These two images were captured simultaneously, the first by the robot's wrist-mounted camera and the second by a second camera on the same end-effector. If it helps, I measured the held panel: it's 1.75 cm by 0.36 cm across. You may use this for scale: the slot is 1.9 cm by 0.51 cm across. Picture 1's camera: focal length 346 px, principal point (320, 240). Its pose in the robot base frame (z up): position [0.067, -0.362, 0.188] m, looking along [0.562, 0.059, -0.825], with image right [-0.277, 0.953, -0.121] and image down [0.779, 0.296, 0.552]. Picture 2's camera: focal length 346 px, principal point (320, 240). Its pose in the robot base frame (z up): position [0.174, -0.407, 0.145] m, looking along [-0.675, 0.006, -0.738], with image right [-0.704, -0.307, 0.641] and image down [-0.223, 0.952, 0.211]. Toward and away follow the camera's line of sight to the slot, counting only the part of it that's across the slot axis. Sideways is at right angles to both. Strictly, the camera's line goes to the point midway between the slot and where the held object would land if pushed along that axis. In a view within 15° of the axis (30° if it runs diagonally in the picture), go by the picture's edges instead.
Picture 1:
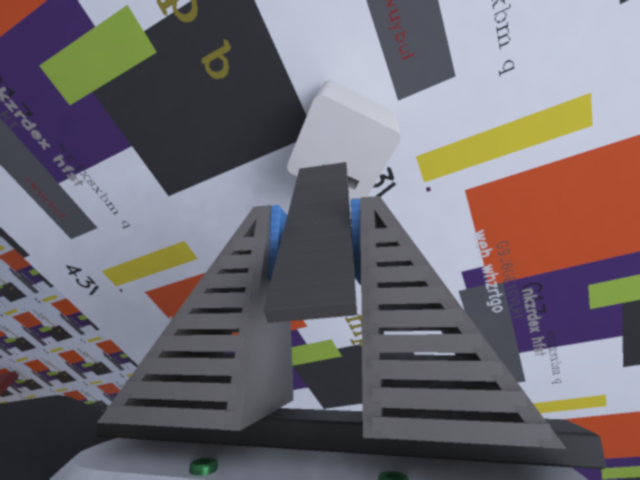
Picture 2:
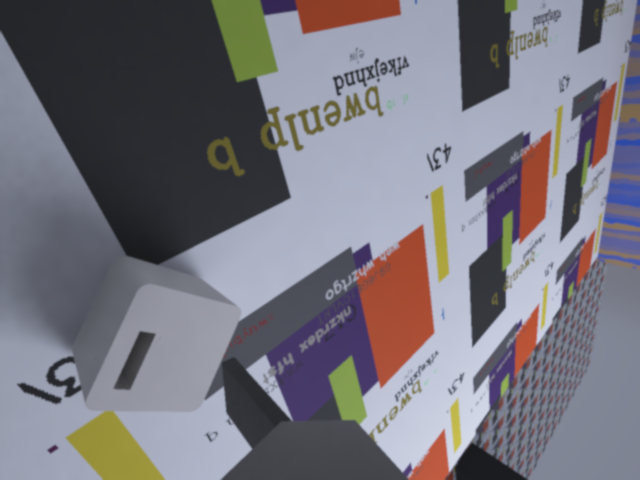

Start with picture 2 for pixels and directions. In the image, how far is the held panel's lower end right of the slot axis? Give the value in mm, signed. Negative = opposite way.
16.5
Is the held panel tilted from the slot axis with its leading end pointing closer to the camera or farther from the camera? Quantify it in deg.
Closer, 5°
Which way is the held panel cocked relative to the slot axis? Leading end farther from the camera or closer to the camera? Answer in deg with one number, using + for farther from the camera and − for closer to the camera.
-5
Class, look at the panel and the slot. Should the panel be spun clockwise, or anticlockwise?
clockwise
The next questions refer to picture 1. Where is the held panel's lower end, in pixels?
(323, 169)
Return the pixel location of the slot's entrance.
(339, 177)
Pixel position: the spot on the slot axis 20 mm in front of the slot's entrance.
(335, 196)
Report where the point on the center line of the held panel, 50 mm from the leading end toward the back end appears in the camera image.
(316, 242)
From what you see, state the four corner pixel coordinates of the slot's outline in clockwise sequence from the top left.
(323, 164), (359, 181), (354, 190), (318, 173)
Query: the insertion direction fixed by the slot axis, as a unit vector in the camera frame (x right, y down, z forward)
[0.12, -0.55, 0.82]
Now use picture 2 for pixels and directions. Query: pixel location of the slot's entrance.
(135, 360)
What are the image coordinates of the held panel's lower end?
(229, 385)
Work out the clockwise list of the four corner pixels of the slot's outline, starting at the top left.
(139, 331), (156, 333), (130, 389), (112, 389)
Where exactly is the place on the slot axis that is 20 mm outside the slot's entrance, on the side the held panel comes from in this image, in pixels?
(153, 395)
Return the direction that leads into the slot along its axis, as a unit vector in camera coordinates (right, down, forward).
[-0.64, -0.21, 0.74]
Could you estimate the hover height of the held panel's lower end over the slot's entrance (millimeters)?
31.7 mm
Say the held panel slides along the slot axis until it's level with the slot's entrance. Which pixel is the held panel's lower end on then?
(188, 336)
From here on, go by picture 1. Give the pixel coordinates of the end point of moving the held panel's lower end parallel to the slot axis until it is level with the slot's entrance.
(331, 142)
